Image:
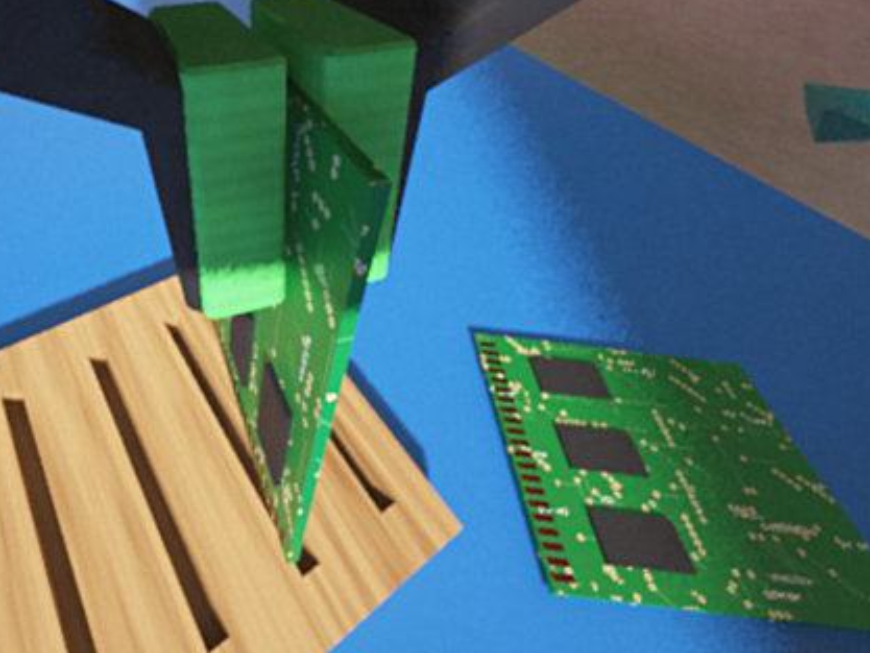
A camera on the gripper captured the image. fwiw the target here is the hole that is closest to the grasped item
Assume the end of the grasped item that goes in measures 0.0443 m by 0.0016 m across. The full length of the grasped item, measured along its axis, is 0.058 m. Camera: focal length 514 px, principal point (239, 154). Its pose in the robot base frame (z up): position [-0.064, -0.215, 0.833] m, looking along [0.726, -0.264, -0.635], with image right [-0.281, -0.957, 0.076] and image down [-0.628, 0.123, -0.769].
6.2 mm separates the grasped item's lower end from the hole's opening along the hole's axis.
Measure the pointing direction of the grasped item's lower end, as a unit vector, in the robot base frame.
[-0.16, 0.03, -0.99]
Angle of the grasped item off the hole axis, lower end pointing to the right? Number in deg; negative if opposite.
+2
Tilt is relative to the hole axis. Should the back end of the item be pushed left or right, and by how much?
Right, 2°
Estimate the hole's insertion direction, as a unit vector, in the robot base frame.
[0.00, 0.00, -1.00]
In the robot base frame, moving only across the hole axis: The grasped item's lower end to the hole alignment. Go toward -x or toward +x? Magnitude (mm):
+x, 0.4 mm
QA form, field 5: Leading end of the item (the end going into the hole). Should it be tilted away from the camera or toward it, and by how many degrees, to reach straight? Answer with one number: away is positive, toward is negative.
9°
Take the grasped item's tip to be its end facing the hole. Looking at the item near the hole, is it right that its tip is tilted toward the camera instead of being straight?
Yes
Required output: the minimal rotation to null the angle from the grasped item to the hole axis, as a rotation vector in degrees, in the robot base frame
[-2, -9, 0]
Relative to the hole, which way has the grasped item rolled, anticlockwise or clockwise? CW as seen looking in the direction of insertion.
Clockwise
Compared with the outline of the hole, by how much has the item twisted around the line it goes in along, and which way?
Clockwise, 16°.
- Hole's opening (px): (229, 423)
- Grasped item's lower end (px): (242, 406)
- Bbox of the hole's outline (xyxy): [162, 314, 320, 578]
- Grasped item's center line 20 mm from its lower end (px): (251, 319)
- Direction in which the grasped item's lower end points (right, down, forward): [-0.06, 0.86, 0.51]
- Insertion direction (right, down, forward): [-0.08, 0.77, 0.63]
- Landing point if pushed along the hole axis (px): (239, 422)
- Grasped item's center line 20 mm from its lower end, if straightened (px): (254, 339)
